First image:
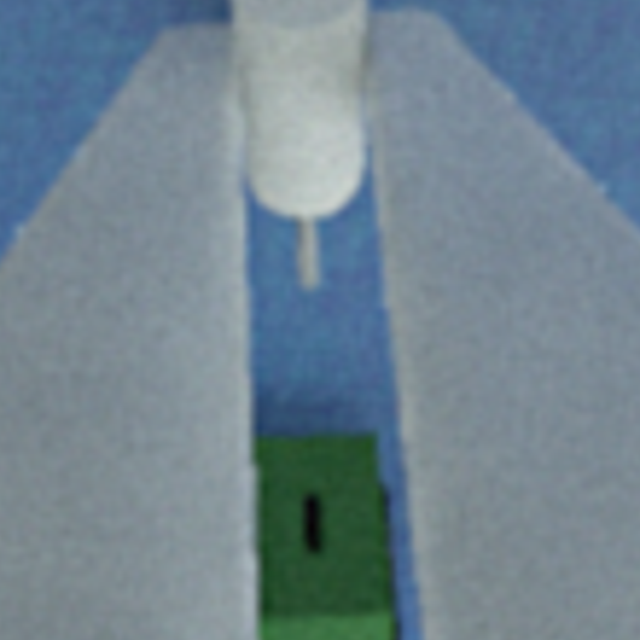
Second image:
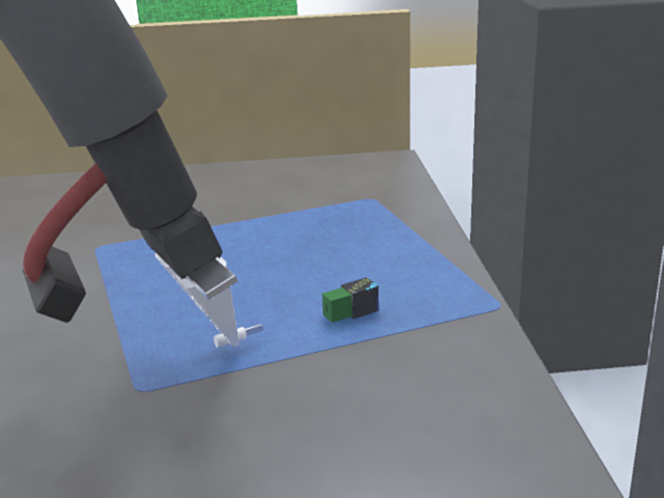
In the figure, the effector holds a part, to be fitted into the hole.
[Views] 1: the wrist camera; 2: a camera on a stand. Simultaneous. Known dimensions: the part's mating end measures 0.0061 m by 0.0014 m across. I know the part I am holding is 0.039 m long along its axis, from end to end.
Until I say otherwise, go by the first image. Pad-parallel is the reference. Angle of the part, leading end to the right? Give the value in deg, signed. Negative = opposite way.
-1.3
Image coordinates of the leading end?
(306, 265)
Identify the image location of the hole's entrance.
(312, 523)
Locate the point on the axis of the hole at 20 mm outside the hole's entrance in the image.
(310, 446)
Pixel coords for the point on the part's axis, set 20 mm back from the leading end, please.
(302, 131)
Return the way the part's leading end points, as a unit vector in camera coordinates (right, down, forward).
[0.06, 0.60, 0.80]
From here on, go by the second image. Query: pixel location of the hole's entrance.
(326, 308)
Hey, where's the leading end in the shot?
(262, 327)
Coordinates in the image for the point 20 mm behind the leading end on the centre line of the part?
(239, 334)
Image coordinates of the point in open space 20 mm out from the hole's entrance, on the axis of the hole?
(304, 314)
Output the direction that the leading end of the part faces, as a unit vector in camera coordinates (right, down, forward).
[0.87, -0.24, 0.43]
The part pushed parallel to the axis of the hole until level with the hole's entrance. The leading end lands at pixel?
(326, 307)
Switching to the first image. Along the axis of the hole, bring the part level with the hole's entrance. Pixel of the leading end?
(312, 525)
